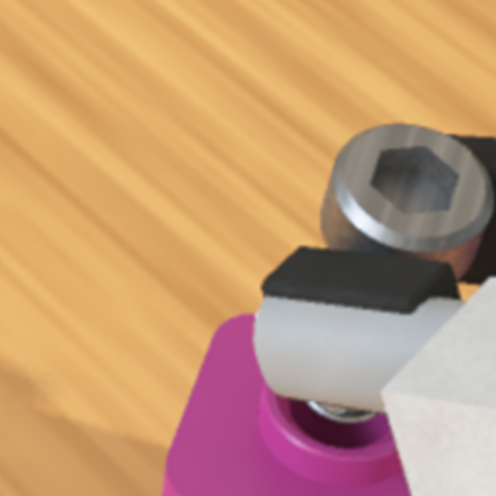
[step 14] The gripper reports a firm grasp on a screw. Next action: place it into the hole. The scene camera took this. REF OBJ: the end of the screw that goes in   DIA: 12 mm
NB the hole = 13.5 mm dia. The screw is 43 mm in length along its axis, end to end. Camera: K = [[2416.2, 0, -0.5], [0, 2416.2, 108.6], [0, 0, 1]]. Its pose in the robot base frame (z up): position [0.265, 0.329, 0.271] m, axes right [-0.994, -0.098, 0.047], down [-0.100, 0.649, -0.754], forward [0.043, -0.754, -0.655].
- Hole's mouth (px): [343, 398]
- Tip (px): [343, 385]
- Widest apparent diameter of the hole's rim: 107 px
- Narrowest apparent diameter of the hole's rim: 76 px
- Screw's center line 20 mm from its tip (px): [374, 295]
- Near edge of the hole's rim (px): [335, 436]
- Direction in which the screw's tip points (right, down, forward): [-0.08, 0.63, 0.77]
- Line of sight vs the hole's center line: 43.4°
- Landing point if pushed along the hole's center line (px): [341, 397]
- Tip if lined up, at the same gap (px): [345, 386]
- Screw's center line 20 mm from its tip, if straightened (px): [366, 274]
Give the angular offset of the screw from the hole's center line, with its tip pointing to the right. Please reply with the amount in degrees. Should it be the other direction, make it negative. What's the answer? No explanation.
-4.2
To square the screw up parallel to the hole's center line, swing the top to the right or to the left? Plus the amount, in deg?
4.2° left
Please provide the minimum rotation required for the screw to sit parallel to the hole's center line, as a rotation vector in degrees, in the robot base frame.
[9, 3, 0]
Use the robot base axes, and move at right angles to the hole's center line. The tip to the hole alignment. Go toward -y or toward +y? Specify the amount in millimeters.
0 mm
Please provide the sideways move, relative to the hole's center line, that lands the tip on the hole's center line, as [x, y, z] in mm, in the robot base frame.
[-0.3, 0.1, 0.0]
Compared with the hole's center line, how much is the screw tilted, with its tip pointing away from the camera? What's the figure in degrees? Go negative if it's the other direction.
+8.6
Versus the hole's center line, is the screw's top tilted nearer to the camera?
Yes
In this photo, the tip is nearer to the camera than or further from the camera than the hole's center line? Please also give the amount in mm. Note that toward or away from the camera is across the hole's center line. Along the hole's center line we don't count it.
0 mm
